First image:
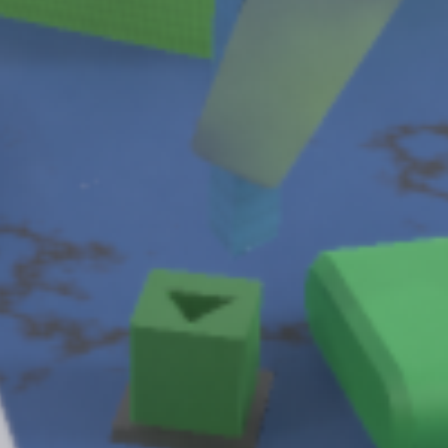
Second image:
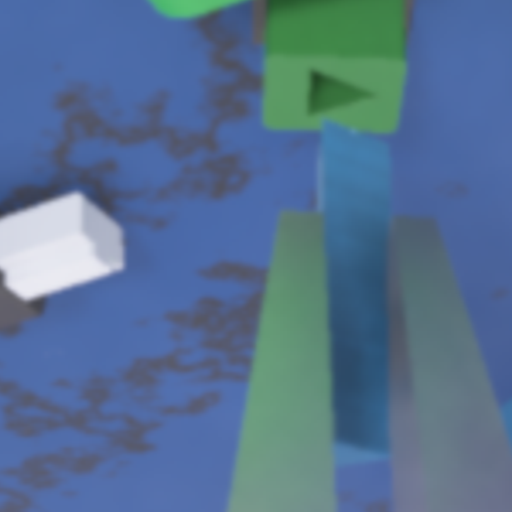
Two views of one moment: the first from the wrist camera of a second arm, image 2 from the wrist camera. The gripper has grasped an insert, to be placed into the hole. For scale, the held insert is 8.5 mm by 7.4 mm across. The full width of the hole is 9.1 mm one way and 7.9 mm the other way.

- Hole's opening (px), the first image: (196, 302)
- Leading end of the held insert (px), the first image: (239, 241)
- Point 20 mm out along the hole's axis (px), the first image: (200, 159)
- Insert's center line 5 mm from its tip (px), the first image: (240, 205)
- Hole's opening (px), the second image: (332, 95)
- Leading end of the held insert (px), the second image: (343, 141)
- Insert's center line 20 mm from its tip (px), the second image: (343, 308)
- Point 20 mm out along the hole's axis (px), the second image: (332, 248)
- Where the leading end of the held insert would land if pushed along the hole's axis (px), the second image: (343, 68)
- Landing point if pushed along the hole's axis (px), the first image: (237, 310)

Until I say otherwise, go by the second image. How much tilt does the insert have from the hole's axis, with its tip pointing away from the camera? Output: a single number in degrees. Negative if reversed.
0

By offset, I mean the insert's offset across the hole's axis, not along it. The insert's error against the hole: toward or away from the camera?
Toward

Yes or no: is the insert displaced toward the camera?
Yes

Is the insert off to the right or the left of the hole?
It's off to the right.

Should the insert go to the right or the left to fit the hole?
It should go to the left.
